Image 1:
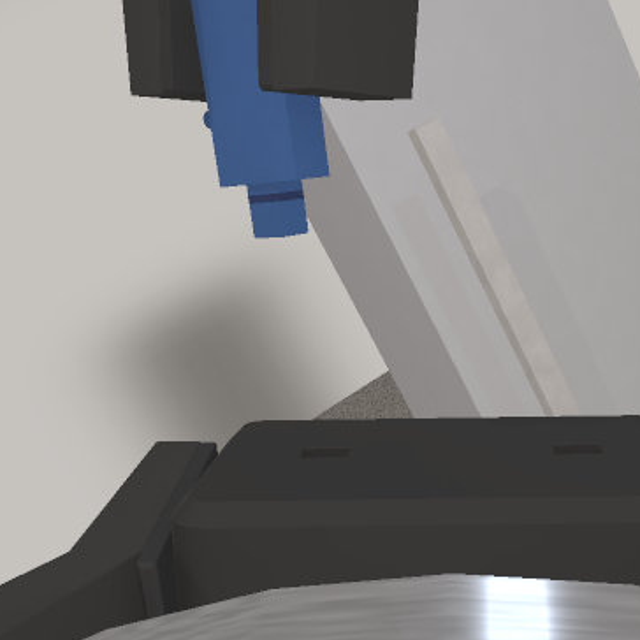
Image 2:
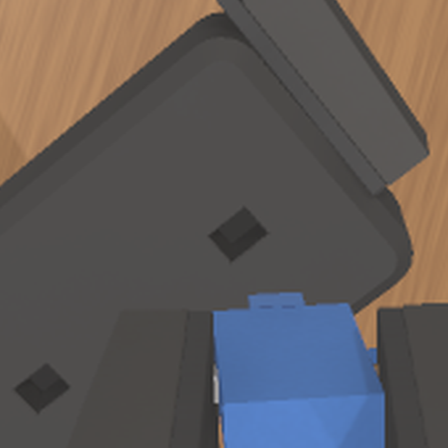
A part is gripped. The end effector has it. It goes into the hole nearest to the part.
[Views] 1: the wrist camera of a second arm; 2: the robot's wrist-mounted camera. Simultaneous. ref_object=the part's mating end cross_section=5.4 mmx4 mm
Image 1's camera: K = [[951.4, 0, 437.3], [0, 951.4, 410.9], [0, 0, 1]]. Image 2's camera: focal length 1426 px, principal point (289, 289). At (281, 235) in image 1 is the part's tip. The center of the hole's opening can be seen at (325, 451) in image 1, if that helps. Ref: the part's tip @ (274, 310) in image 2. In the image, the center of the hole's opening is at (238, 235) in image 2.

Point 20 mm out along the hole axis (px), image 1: (317, 296)
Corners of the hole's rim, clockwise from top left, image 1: (305, 447), (349, 446), (346, 456), (300, 457)
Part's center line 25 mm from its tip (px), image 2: (300, 411)
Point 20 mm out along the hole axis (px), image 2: (238, 301)
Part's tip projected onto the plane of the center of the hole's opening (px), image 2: (268, 219)
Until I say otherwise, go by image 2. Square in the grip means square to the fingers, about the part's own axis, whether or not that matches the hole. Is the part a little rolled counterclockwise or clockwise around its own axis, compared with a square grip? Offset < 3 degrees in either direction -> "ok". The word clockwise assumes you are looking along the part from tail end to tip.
ok
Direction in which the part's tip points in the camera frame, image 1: [0.10, 0.96, 0.25]
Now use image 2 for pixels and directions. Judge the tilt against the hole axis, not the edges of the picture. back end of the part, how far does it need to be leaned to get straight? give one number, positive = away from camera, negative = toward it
+3°
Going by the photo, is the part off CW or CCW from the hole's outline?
It's off 38° CW.
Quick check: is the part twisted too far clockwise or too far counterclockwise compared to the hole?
clockwise
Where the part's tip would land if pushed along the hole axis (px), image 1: (293, 450)
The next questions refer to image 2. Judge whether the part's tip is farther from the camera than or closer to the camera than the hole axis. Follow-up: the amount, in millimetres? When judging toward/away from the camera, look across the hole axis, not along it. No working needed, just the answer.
Closer, 2.0 mm
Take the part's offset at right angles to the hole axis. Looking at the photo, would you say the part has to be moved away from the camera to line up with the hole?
Yes
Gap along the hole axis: 27.5 mm
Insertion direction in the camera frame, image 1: [0.02, 0.97, 0.25]
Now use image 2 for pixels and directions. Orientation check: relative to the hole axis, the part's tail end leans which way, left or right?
Right
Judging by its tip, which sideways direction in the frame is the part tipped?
Left
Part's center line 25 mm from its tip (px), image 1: (250, 17)
